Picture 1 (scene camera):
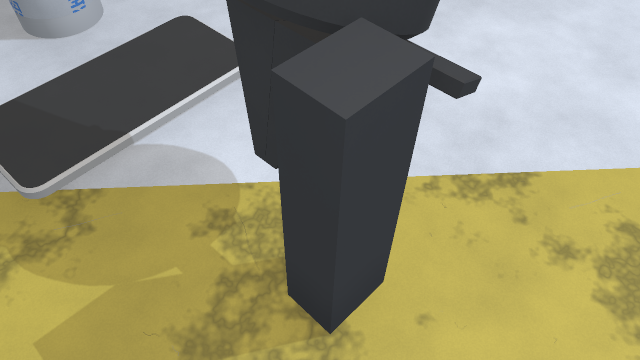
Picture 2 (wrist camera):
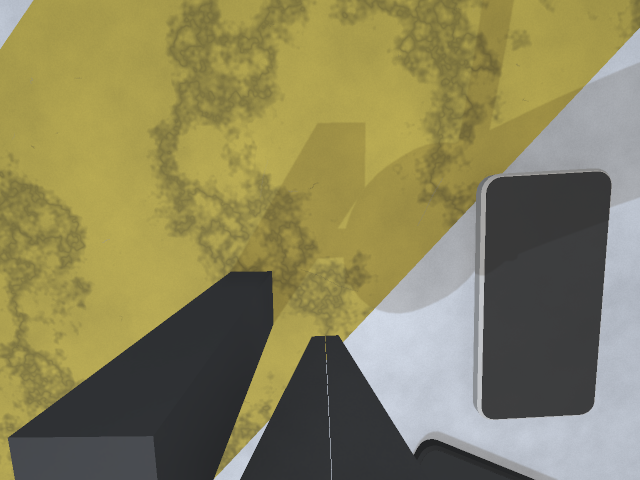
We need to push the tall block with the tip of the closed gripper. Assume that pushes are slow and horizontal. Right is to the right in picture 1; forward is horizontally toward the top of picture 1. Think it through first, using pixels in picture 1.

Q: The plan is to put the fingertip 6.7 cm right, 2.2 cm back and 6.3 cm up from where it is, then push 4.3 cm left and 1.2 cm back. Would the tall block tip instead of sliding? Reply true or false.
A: Center of mass: (342, 205)
Path: (480, 75) to (342, 98)
The push is 10.6 cm up, and the edge of the base is 1.9 cm past the center of mass.
Tipping takes table friction over about 0.2, and most tables have more.
Answer: true
